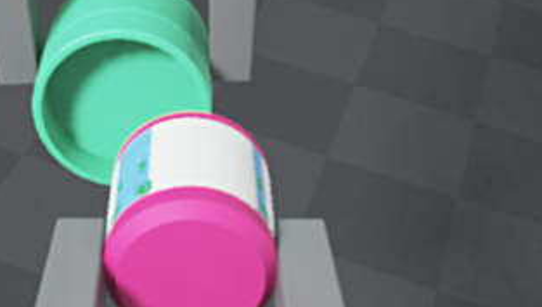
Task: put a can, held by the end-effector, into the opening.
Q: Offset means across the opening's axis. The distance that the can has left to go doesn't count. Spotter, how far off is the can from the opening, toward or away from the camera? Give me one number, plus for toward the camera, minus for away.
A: -4 mm

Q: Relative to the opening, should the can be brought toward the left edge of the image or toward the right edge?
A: It should be brought toward the left edge.
